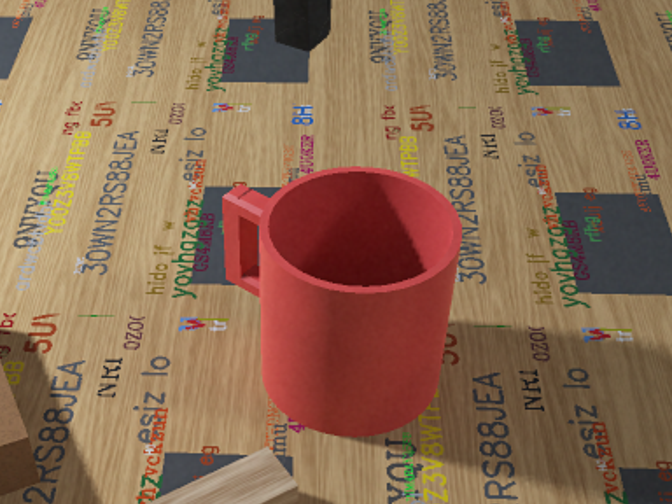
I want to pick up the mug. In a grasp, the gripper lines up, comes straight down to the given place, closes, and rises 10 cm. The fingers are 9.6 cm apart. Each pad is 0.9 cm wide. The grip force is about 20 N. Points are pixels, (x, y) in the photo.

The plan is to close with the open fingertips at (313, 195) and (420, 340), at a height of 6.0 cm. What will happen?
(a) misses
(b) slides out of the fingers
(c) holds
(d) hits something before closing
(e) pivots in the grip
c
